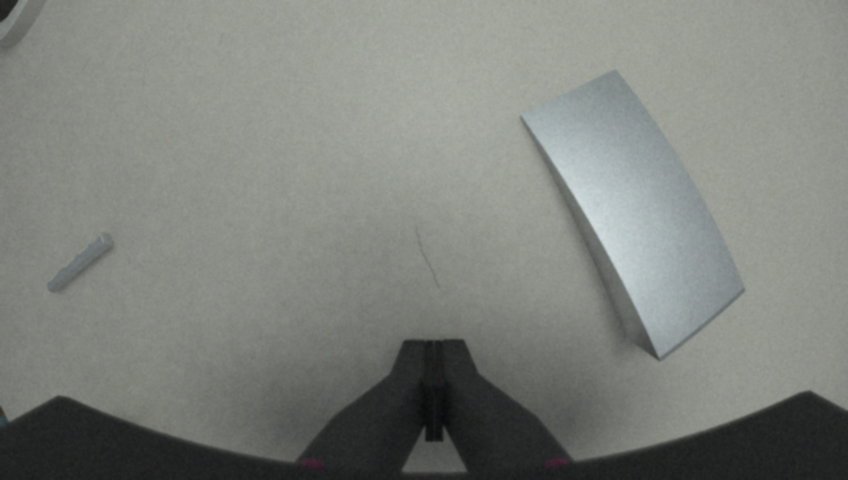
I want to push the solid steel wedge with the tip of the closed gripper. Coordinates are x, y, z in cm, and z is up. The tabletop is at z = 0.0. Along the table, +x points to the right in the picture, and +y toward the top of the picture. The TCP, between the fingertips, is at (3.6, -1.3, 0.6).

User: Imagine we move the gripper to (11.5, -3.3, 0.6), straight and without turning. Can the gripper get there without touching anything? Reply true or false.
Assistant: true
